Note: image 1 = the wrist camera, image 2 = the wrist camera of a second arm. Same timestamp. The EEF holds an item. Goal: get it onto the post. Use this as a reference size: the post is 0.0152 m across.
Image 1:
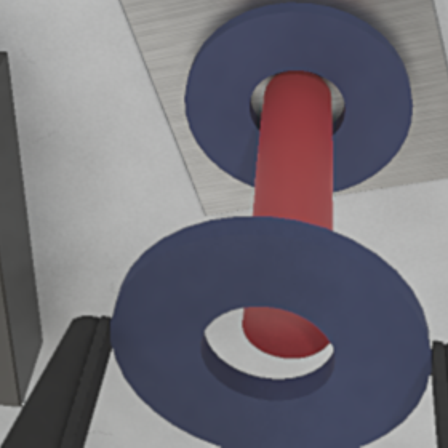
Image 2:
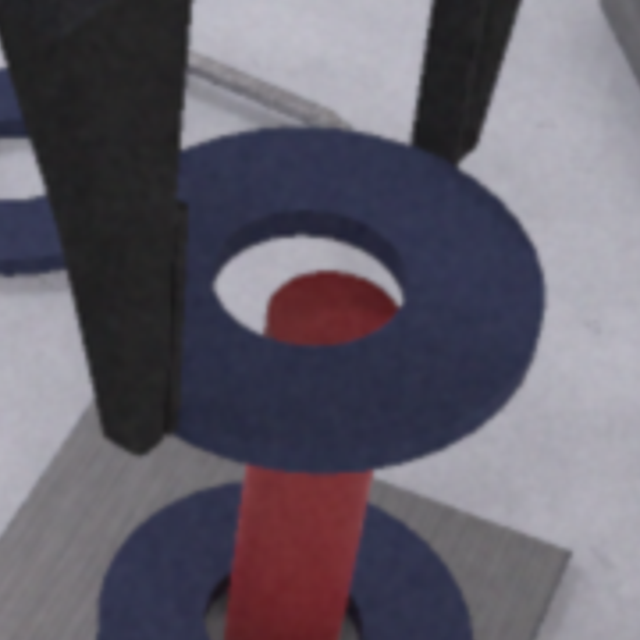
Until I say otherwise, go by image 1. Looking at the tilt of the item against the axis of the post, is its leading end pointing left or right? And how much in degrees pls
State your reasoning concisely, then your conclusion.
Leading end at x=269, y=333
10 mm back along its center line: x=263, y=388
If it were straight, that would be at x=265, y=388
The difference has a component of 2.3 px left
At about 6.71 px/mm, that's 2.3 / 6.71 = 0.3 mm
Its tail end leans asin(0.3 / 10) = 2° that way, so its leading end points right
=> 2° right

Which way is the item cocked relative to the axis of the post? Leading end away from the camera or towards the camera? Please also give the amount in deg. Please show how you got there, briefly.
If it were straight, the item would be seen about 50° from end-on
It's seen about 50° from end-on
Its tail end leans 50 - 50 = 0°
=> 0°

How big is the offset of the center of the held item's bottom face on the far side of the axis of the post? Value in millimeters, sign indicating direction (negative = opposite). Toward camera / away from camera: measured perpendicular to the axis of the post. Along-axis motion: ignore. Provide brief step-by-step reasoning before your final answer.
Image 1: leading end at x=269, y=333, post at x=288, y=327
Image 2: leading end at x=306, y=302, post at x=334, y=317
Let g be the gap along the axis, d the offset away from image 1's camera, and s the offset to the right in image 1
s ≈ -2.9 mm
In image 1 it looks 1.0 mm out along the axis: 0.77 g + 0.64 d + 0.01 s = 1.0
In image 2 it looks 1.1 mm out along the axis: 0.71 g - 0.37 d + 0.59 s = 1.1
Solving: g = 2.9 mm, d = -1.9 mm
=> -1.9

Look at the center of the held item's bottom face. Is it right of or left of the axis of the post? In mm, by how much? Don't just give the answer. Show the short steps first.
Leading end at x=269, y=333, post at x=288, y=327
Gap along the axis ≈ 3.0 mm
Pushed straight on, it lands at x=270, y=317
Its miss has a component of 18.1 px left
Scale that way ≈ 6.18 px/mm
Offset = 18.1 / 6.18 = 2.9 mm
=> 2.9 mm left
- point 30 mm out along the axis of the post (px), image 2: x=369, y=106
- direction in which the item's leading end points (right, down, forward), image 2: [0.08, 0.65, 0.75]
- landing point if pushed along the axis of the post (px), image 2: x=303, y=321

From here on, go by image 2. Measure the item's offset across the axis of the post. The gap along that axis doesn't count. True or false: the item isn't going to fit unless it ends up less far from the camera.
False

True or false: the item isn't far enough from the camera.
True

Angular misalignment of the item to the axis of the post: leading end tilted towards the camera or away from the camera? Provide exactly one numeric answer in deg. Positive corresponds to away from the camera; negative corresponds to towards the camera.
1
